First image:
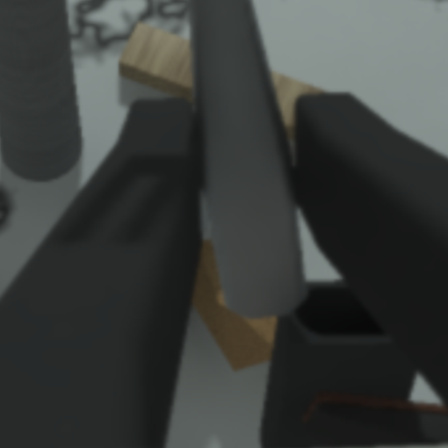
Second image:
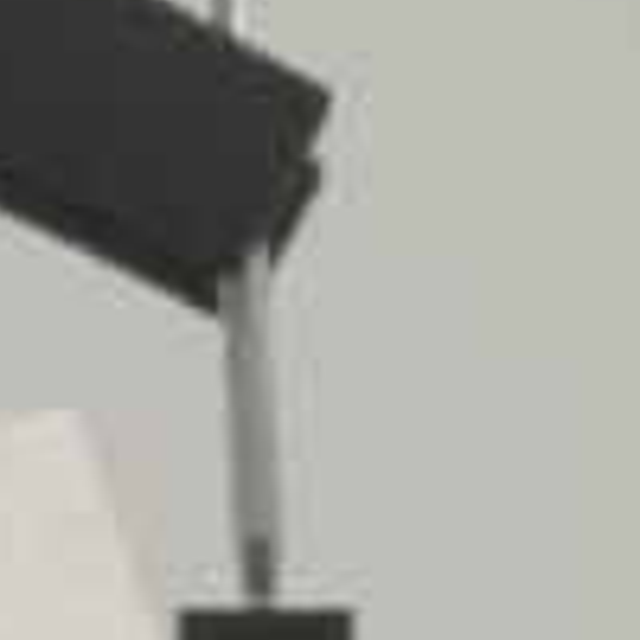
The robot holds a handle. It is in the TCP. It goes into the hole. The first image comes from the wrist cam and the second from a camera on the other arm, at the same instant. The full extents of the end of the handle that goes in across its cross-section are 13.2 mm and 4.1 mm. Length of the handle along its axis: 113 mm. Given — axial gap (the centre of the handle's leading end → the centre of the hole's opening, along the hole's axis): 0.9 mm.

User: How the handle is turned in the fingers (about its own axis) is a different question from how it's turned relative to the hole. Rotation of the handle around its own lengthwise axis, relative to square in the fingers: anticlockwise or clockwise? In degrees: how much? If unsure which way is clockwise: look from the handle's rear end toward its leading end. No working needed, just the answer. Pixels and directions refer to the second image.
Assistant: 0°
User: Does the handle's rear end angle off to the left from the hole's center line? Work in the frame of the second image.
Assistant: Yes
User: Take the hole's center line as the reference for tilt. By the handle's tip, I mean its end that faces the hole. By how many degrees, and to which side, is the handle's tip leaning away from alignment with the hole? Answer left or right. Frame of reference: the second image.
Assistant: 3 degrees, right
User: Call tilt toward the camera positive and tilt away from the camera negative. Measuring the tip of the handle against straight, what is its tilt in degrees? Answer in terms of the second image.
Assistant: +11°
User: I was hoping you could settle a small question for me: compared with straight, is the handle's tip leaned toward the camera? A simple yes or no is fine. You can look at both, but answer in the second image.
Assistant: Yes
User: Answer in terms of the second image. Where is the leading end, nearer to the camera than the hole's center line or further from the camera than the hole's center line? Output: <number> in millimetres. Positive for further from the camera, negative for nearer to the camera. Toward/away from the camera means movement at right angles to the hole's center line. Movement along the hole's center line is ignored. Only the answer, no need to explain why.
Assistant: 14
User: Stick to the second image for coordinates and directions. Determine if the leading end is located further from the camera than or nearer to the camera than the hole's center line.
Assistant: Further
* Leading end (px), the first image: (267, 310)
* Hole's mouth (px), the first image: (353, 310)
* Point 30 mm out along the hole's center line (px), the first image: (382, 180)
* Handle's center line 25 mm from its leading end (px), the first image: (252, 213)
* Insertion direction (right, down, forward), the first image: [-0.03, 0.73, 0.68]
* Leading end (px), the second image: (261, 601)
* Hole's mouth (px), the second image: (266, 610)
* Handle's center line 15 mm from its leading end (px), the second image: (252, 431)
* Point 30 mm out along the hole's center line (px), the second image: (269, 228)
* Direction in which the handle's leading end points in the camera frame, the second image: [0.05, 0.97, -0.24]
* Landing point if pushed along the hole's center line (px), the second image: (261, 612)
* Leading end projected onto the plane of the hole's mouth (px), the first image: (267, 314)
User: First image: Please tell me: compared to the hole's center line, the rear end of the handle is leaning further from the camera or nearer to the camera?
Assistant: Nearer
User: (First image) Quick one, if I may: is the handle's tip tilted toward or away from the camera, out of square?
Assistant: Away
